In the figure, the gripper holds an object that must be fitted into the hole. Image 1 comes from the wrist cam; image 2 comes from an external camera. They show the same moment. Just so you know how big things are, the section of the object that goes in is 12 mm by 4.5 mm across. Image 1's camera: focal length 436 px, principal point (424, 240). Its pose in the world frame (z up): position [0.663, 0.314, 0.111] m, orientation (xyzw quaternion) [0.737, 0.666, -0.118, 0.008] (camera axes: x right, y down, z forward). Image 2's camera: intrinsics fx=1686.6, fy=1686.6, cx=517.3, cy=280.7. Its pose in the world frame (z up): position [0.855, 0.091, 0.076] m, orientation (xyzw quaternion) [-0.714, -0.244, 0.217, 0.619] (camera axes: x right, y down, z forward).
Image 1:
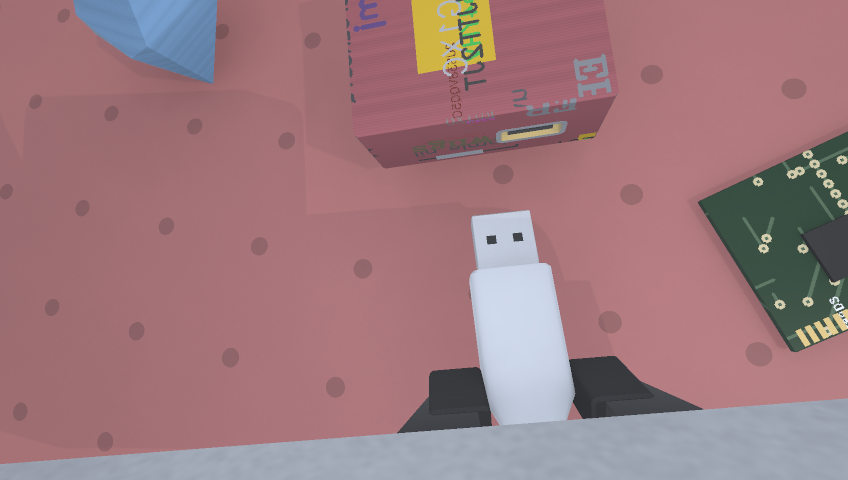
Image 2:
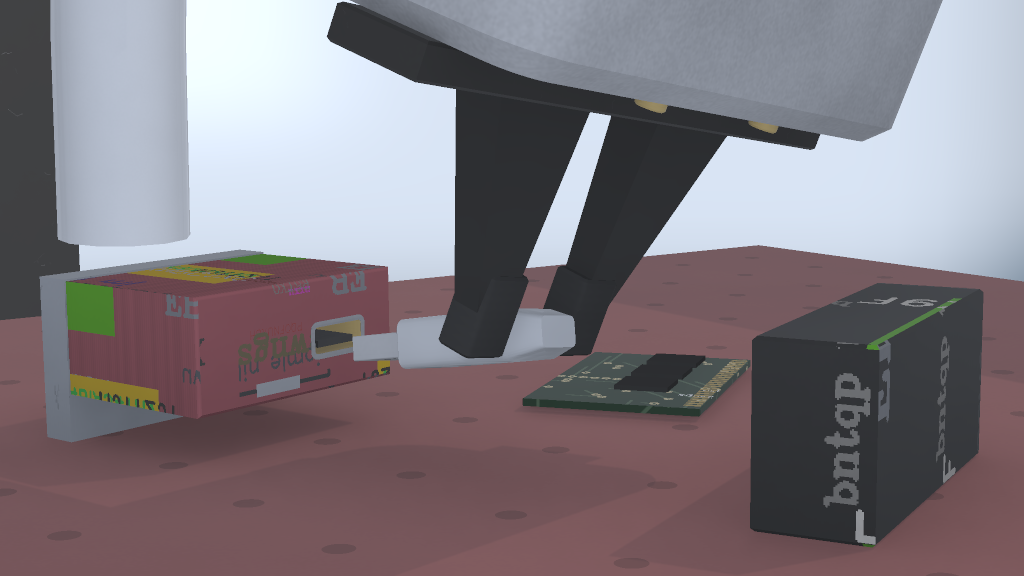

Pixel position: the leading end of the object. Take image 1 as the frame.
(499, 216)

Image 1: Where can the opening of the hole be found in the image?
(530, 132)

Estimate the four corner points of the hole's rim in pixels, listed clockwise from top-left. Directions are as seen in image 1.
(500, 132), (562, 122), (559, 132), (501, 141)

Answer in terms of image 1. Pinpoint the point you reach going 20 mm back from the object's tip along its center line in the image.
(514, 311)

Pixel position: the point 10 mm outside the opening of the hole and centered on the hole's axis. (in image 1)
(536, 177)

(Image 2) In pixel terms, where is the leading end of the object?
(374, 348)

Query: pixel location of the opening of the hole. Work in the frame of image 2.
(338, 336)

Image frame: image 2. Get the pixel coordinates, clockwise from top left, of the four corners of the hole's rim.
(314, 328), (360, 319), (361, 345), (315, 354)

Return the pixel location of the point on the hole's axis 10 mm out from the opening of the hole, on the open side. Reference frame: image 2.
(376, 341)

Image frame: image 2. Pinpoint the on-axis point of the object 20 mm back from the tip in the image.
(458, 340)

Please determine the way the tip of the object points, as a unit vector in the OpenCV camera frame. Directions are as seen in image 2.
[-0.80, 0.09, 0.60]

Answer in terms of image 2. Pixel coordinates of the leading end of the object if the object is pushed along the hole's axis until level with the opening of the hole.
(306, 338)

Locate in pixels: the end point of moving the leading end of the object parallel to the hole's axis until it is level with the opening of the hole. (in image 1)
(490, 137)

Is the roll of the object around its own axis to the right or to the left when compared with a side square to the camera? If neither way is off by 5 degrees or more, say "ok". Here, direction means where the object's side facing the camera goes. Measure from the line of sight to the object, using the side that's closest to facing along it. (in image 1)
Right

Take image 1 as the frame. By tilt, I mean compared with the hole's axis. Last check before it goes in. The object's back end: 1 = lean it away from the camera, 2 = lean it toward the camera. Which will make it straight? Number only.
1

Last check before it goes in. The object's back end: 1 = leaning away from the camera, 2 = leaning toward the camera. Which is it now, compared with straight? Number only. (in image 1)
2

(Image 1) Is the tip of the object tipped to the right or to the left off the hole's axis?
Left

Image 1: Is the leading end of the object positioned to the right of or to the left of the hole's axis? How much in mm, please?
Left, 8.6 mm

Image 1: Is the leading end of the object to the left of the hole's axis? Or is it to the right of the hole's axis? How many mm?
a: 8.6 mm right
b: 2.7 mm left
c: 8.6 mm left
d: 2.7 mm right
c

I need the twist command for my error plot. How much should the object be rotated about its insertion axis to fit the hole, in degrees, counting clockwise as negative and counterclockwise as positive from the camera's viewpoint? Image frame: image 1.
8°

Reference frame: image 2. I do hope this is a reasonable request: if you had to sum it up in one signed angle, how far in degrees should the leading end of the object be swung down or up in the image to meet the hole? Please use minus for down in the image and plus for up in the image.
+10°

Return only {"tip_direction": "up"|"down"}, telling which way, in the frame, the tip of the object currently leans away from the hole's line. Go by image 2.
{"tip_direction": "down"}
